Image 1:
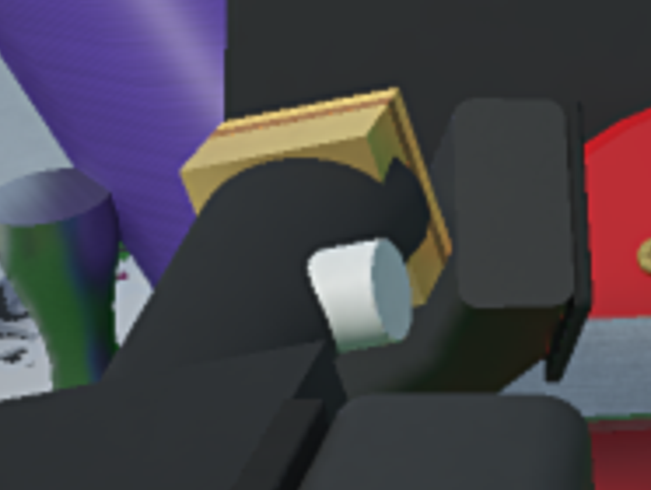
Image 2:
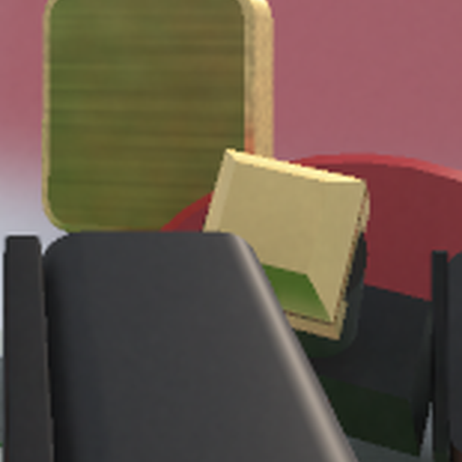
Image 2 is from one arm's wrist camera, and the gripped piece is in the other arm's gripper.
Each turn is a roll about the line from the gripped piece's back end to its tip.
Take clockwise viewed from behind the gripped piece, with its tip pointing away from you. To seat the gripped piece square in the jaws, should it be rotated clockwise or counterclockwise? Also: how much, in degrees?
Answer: clockwise, 12°
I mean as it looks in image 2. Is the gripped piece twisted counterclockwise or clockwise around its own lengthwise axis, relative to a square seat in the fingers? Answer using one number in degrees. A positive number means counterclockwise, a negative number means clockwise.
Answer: -12
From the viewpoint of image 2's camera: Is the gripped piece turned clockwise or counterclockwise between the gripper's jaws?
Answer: clockwise
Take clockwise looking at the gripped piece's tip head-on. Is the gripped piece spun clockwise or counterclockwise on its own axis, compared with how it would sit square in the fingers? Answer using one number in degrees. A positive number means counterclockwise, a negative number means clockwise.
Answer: -12
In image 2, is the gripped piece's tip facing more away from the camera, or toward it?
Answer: toward
